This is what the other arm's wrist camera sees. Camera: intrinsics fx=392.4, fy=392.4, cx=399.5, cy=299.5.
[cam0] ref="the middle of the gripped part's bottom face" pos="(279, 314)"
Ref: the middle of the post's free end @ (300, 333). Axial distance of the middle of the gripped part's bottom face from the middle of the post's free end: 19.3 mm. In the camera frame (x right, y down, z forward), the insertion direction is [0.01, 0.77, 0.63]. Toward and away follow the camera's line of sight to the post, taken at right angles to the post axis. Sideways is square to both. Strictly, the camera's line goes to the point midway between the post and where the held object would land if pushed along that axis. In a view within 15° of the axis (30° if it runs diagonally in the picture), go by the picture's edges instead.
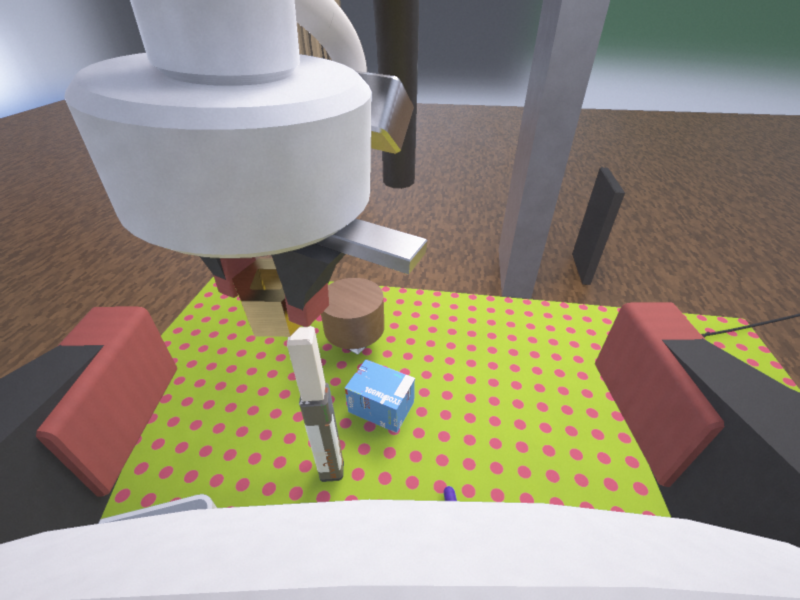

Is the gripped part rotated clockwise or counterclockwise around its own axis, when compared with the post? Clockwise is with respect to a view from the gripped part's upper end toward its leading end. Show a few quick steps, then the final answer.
Across its leading end, its midline runs from (247, 313) to (311, 314)
Matched to the post, that would run from (246, 315) to (311, 313)
So it's rolled about 4° clockwise
So: clockwise
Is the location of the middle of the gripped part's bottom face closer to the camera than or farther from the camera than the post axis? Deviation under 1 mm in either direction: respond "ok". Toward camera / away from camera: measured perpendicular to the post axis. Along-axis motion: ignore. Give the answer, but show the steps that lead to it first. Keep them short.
Leading end at (279, 314), post at (300, 333)
Gap along the axis ≈ 19.3 mm
Pushed straight on, it lands at (287, 343)
Its miss has a component of 6.4 px closer to the camera
Scale that way ≈ 1.35 px/mm
Offset = 6.4 / 1.35 = 4.7 mm
So: closer
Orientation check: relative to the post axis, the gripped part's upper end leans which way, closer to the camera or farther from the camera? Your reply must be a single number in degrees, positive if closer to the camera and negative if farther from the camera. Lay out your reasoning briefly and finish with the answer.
Leading end at (279, 314)
20 mm back along its center line: (270, 282)
If it were straight, that would be at (270, 279)
The difference has a component of 2.7 px closer to the camera
At about 1.31 px/mm, that's 2.7 / 1.31 = 2.1 mm
Its upper end leans asin(2.1 / 20) = 6° that way, so its leading end points farther from the camera
So: 6
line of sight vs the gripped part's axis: 45°
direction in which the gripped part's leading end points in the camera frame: [-0.02, 0.71, 0.71]
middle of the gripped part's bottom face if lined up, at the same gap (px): (293, 304)
